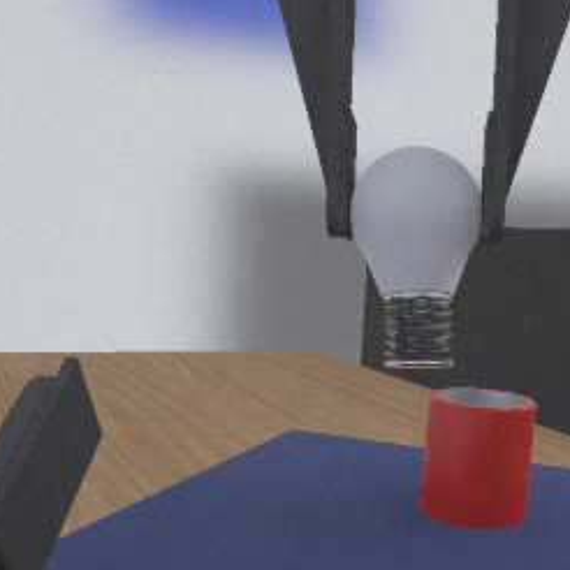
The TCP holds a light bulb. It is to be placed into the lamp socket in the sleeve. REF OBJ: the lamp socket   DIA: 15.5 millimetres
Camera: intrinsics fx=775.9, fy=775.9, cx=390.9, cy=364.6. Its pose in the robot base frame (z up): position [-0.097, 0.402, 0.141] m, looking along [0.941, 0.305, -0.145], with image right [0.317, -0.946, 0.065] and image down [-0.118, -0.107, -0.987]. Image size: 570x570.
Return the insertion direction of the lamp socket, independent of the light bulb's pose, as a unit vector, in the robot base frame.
[0.00, 0.00, -1.00]

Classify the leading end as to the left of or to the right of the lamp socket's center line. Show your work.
Leading end at [419, 367], lamp socket at [482, 397]
Gap along the axis ≈ 1.4 mm
Pushed straight in, it lands at [418, 374]
Its miss has a component of 65.0 px to the left
Scale that way ≈ 5.52 px/mm
Offset = 65.0 / 5.52 = 11.8 mm
Answer: left

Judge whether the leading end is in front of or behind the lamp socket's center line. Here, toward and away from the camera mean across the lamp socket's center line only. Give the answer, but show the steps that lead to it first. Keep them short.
Leading end at [419, 367], lamp socket at [482, 397]
Gap along the axis ≈ 1.4 mm
Pushed straight in, it lands at [418, 374]
Its miss has a component of 18.1 px away from the viewer
Scale that way ≈ 0.91 px/mm
Offset = 18.1 / 0.91 = 19.9 mm
Answer: behind

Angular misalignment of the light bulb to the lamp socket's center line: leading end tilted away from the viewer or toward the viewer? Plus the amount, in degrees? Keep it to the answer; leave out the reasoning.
toward, 11°

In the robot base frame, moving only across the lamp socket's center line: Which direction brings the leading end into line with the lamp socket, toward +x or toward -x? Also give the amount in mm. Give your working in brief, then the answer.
Move to the right ≈ 11.8 mm, along [0.24, -0.97, 0.00]
Move away from the viewer ≈ -19.9 mm, along [0.97, 0.24, 0.00]
x: 11.8 × 0.24 + -19.9 × 0.97 = -16.5 mm
Answer: -x, 16.5 mm

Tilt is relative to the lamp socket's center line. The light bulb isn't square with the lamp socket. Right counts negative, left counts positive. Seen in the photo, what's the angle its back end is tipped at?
6°

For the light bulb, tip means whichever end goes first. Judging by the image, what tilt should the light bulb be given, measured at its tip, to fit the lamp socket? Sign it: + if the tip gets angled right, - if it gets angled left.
-6°

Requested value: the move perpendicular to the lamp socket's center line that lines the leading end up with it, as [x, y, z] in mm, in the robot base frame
[-16.6, -16.1, 0.0]
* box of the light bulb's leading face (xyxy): [384, 365, 453, 368]
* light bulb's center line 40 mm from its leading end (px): [415, 164]
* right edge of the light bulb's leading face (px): [453, 366]
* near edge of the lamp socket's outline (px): [483, 406]
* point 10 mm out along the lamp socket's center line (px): [487, 338]
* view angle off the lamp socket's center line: 80°
